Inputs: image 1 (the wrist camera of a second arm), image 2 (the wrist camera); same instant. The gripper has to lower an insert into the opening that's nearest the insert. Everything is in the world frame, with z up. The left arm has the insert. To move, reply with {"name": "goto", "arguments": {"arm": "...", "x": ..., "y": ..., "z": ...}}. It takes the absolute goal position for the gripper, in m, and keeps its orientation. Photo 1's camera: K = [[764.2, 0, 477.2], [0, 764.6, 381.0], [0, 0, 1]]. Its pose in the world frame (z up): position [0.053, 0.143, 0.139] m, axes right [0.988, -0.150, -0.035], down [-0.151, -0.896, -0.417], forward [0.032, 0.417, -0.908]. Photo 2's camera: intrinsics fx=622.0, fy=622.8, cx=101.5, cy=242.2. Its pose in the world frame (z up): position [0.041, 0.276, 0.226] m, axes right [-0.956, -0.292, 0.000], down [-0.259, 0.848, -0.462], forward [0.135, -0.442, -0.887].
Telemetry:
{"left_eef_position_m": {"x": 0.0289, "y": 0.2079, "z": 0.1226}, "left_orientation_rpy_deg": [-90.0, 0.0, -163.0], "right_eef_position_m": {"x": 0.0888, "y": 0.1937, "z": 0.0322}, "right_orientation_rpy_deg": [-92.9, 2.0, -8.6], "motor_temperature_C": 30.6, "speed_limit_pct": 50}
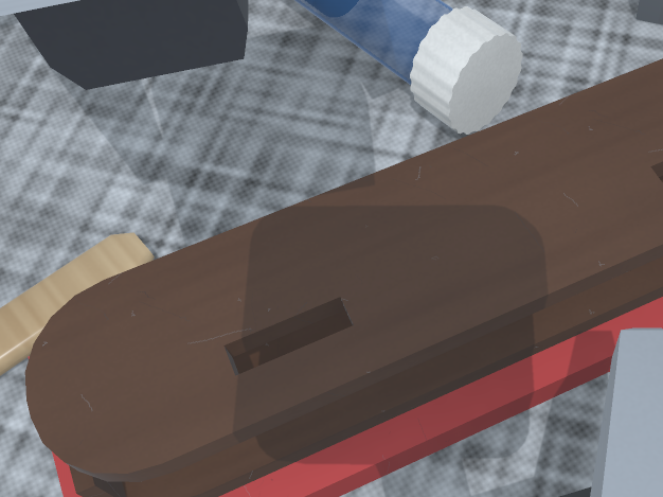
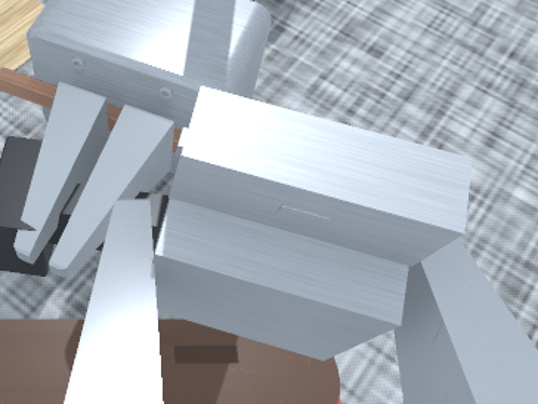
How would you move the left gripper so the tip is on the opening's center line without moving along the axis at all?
{"name": "goto", "arguments": {"arm": "left", "x": 0.0265, "y": 0.2078, "z": 0.1226}}
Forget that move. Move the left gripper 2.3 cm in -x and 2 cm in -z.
{"name": "goto", "arguments": {"arm": "left", "x": 0.0059, "y": 0.2079, "z": 0.1026}}
